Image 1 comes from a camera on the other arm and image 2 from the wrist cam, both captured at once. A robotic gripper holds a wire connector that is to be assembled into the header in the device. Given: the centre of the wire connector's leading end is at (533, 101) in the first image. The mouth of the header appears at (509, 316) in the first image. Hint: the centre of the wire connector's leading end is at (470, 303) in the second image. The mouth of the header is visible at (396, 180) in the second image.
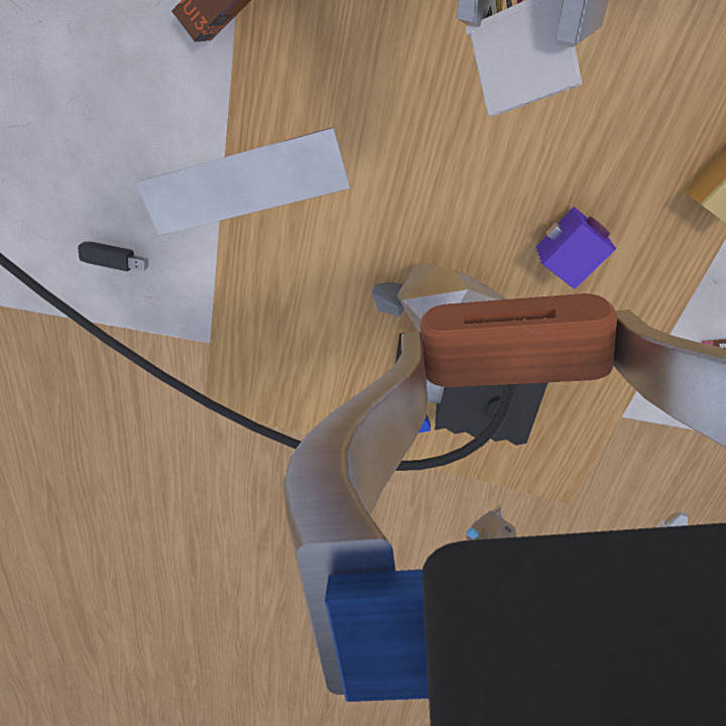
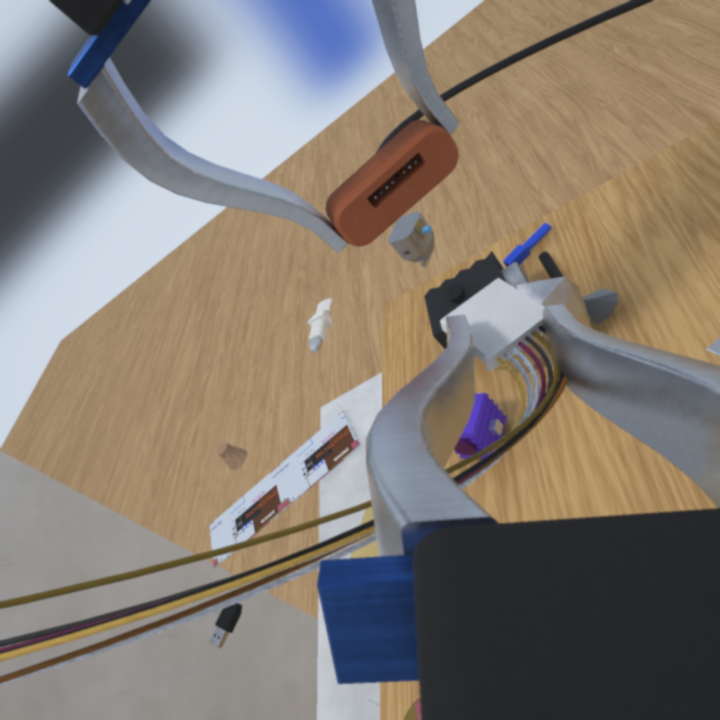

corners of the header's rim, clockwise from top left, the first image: (464, 315), (554, 308), (557, 317), (464, 324)
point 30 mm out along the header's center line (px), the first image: (507, 221)
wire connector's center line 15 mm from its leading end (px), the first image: (523, 47)
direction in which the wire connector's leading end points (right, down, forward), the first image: [0.27, 0.94, 0.21]
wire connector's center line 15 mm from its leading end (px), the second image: (499, 324)
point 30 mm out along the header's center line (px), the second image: (421, 199)
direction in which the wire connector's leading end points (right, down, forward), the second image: [-0.53, -0.53, 0.66]
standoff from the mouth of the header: 55.3 mm
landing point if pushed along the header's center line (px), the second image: (418, 251)
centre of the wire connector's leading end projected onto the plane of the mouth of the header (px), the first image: (533, 273)
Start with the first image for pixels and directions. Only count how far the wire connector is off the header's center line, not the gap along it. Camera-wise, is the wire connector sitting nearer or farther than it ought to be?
farther
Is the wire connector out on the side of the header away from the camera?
Yes
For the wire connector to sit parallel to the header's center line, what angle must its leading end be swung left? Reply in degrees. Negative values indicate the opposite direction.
11
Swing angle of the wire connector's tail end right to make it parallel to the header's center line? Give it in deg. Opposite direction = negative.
11
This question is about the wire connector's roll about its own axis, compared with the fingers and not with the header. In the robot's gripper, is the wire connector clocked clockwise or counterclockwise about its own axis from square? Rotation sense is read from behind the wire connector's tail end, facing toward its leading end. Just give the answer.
counterclockwise
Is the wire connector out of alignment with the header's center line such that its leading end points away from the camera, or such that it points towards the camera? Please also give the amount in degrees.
16° towards
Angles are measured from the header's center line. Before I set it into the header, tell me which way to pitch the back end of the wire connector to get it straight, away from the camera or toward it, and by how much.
Toward the camera by 16°
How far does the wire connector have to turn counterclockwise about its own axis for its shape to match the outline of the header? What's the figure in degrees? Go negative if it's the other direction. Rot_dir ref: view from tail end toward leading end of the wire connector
15
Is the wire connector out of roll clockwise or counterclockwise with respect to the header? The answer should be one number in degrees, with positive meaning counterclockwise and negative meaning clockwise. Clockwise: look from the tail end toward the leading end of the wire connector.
-15
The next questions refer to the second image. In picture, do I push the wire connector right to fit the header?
No
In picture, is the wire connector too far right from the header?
Yes
